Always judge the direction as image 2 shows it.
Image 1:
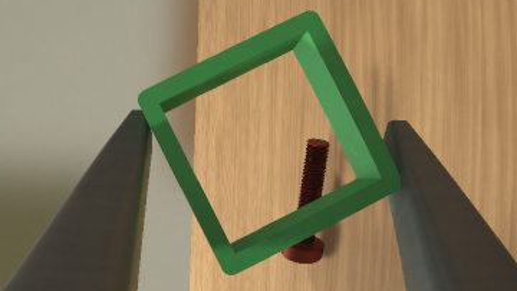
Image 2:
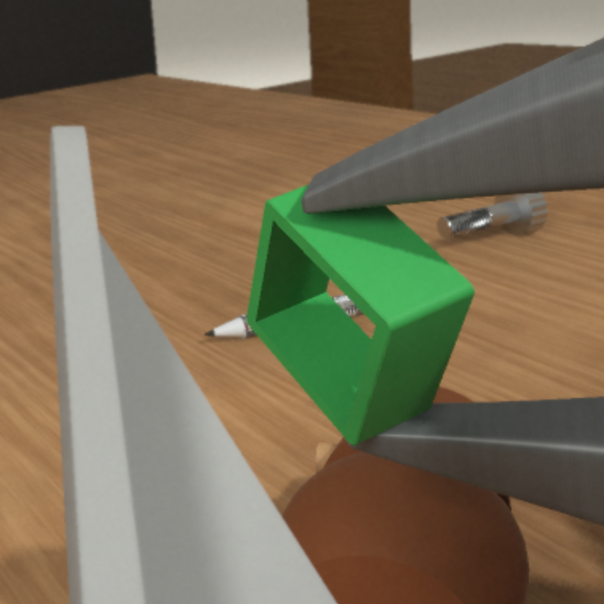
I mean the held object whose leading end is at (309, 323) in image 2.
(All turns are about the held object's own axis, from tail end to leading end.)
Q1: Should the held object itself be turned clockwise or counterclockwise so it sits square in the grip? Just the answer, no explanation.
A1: Counterclockwise
